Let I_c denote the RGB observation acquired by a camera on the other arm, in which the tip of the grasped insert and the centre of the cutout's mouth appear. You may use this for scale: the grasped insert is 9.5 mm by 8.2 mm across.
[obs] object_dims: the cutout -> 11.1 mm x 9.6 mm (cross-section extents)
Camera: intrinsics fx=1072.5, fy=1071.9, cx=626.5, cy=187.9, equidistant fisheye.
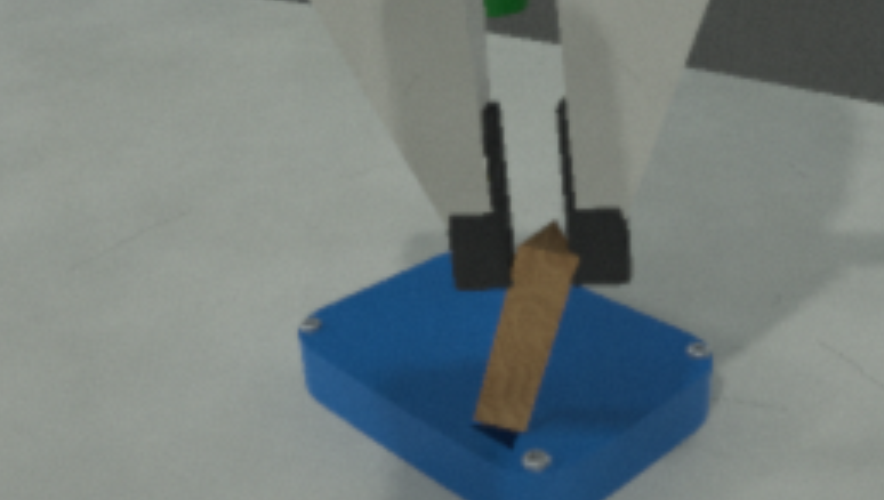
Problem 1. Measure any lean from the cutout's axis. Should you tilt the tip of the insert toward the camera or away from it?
toward

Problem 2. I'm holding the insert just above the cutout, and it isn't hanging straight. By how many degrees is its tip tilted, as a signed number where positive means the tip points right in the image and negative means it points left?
-12°

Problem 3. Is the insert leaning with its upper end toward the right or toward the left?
Its upper end is leaning toward the right.

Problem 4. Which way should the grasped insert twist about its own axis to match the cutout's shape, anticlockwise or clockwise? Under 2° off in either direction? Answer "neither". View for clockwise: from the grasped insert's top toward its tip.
clockwise

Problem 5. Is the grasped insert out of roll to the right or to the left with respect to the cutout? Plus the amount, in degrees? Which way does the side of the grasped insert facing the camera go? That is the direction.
38° right
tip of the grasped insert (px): (501, 414)
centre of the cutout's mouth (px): (502, 428)
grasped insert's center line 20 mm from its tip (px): (522, 340)
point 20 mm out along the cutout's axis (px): (498, 335)
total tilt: 19°
